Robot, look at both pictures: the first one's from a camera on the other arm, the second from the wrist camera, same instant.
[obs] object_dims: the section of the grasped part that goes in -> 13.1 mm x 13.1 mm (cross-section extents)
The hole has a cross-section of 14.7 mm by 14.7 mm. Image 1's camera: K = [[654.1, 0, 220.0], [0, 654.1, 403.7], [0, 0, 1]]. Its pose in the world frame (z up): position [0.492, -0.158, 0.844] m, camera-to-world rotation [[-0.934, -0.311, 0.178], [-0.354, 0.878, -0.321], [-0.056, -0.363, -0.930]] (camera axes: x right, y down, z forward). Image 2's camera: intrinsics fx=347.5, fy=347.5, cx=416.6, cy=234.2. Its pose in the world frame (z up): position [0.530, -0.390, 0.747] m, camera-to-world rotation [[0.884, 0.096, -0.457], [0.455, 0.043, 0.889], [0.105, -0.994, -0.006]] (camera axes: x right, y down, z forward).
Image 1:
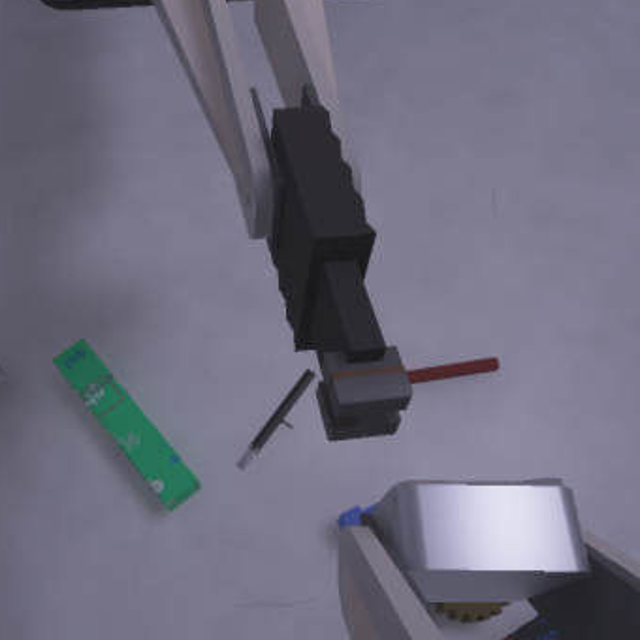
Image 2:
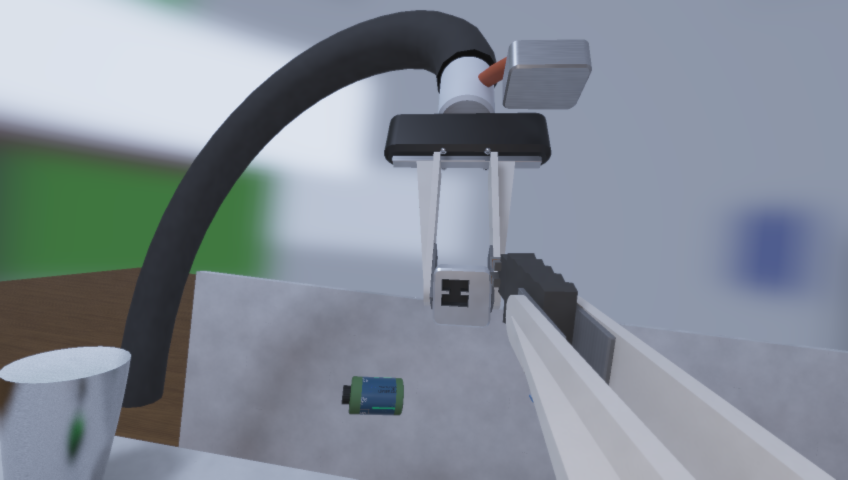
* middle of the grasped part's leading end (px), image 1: (369, 420)
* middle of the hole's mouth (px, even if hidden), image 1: (478, 502)
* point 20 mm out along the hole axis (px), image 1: (463, 410)
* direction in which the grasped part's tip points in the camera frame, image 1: [0.14, 0.83, -0.55]
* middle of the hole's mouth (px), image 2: (455, 293)
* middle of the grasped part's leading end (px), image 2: (501, 268)
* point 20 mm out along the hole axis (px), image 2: (454, 302)
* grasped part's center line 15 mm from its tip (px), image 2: (509, 277)
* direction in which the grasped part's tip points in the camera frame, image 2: [-0.02, -0.21, 0.98]
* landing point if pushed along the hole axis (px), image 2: (499, 265)
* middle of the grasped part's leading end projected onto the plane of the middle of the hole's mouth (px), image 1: (374, 471)
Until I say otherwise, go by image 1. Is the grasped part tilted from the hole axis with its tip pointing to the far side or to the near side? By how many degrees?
5 deg to the near side
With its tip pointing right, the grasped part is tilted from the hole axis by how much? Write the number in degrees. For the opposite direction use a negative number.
10
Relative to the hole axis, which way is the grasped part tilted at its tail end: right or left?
left
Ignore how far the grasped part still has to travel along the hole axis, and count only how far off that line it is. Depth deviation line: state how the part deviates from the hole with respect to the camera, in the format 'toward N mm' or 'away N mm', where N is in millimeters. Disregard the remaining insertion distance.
toward 24.1 mm
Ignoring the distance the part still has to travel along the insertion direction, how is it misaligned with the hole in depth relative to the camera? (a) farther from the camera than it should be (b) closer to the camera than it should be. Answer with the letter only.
b
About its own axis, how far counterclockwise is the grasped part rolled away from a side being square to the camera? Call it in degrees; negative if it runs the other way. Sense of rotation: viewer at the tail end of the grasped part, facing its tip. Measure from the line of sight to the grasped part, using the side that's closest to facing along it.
20
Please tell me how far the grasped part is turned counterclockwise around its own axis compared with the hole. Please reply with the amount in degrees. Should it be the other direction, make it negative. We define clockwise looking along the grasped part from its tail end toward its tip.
0
